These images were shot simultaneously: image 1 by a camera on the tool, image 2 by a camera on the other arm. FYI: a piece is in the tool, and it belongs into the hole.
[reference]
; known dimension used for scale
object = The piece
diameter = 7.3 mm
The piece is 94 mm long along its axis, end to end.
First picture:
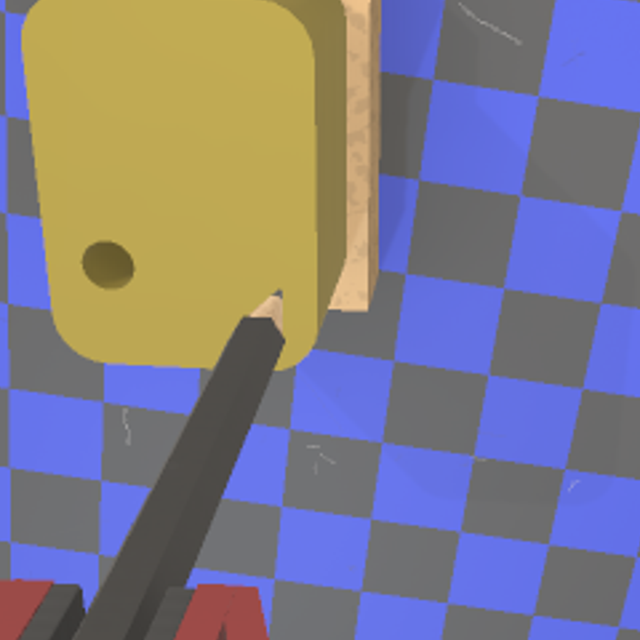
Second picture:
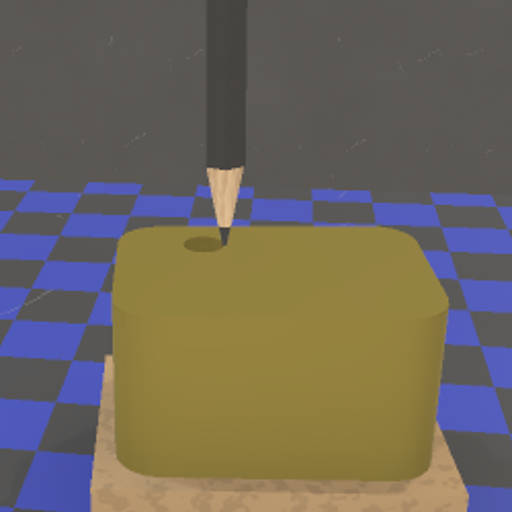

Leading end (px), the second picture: (224, 245)
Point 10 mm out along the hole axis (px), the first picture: (83, 291)
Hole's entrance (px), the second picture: (203, 244)
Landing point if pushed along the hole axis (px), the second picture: (223, 309)
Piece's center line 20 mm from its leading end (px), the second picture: (225, 131)
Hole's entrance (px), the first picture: (108, 265)
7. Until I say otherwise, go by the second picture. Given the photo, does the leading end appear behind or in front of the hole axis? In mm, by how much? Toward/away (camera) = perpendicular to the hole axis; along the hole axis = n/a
In front, 28.8 mm
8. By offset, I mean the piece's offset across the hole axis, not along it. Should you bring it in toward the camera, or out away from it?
Out away from it
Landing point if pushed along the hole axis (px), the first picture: (295, 259)
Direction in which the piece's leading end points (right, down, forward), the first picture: [0.01, -0.37, 0.93]
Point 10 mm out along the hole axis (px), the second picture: (204, 197)
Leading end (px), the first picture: (279, 291)
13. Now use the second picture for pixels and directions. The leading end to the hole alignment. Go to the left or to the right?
Left
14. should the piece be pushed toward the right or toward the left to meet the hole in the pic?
toward the left
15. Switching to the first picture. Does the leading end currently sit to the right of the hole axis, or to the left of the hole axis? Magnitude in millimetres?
Right, 29.1 mm
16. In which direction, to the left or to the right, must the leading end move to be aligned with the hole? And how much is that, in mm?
Left, 29.1 mm
